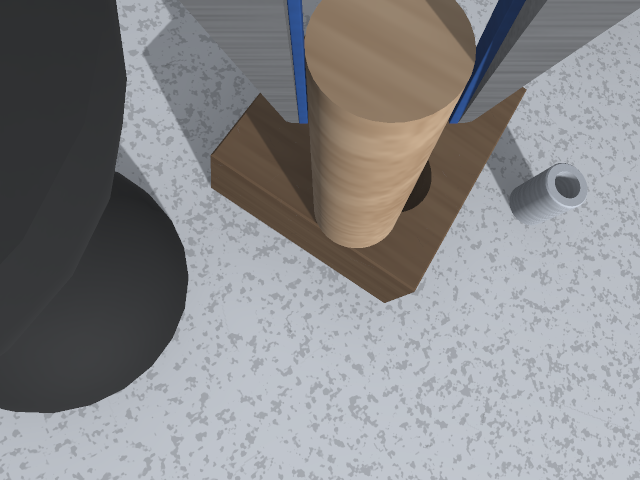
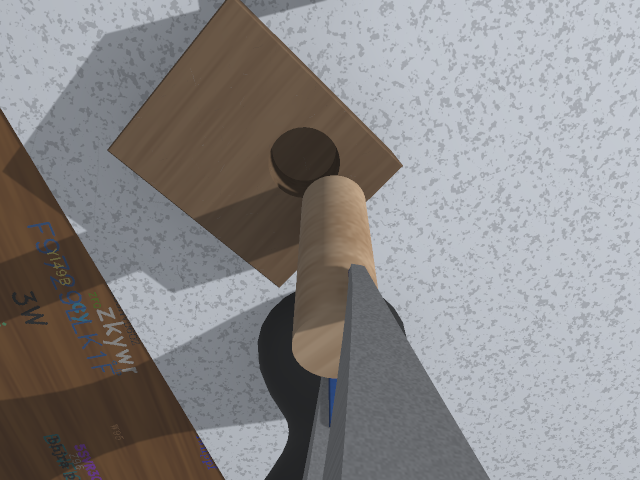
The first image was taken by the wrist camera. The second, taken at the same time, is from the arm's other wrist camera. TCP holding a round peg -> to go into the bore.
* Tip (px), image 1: (356, 207)
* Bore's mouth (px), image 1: (390, 170)
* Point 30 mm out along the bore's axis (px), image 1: (423, 134)
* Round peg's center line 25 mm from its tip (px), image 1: (361, 180)
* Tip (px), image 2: (333, 204)
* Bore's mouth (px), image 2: (304, 163)
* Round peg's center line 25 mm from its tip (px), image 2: (334, 234)
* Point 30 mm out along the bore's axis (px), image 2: (304, 181)
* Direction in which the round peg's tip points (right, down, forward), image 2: [0.00, -0.57, 0.82]
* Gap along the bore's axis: 4.8 mm
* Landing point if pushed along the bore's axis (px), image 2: (333, 201)
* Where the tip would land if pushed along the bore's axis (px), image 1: (352, 211)
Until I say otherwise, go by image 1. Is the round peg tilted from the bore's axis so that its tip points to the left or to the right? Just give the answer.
Right
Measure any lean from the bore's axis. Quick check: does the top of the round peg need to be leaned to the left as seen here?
No.
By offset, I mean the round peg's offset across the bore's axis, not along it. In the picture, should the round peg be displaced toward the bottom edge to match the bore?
No
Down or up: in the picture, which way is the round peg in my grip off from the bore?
down
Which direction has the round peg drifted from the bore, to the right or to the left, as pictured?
It has drifted to the left.
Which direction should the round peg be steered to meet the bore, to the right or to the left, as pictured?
It should be steered to the right.
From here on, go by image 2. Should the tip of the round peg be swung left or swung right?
It should be swung left.
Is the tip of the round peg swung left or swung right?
It's swung right.
